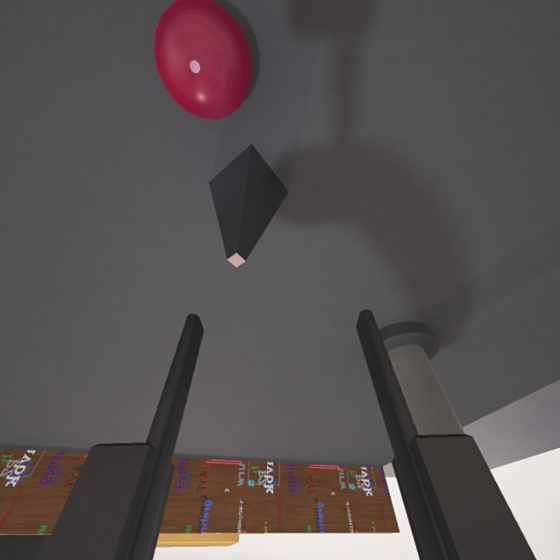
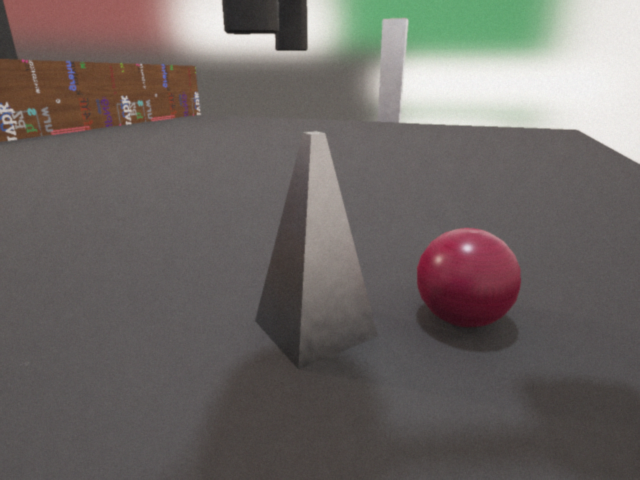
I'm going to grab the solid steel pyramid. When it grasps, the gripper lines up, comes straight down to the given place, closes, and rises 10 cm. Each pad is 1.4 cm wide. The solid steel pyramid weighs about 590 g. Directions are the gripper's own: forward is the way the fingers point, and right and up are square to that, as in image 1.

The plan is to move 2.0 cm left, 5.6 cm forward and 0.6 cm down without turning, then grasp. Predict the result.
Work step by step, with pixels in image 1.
Open fingertips: [190, 259] and [301, 256]
Their height above the table: 7.2 cm
Way in: clear.
The fingers overlap it by 0.5 cm from their tips.
They meet a corner or a slope.
That's too steep for friction to hold.
Answer: It slips out as the fingers close.

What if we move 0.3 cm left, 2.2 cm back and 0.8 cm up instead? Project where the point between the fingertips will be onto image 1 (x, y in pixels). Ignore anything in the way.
[272, 354]
